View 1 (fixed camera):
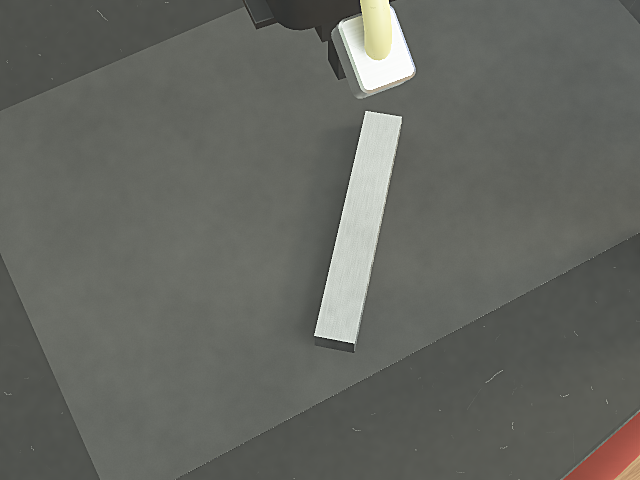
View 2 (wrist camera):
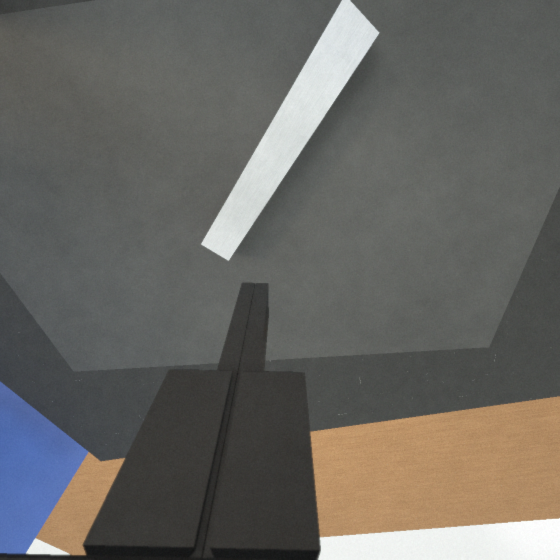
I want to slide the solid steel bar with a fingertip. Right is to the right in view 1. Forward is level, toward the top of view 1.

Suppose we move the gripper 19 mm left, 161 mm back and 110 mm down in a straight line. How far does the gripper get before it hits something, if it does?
All the way
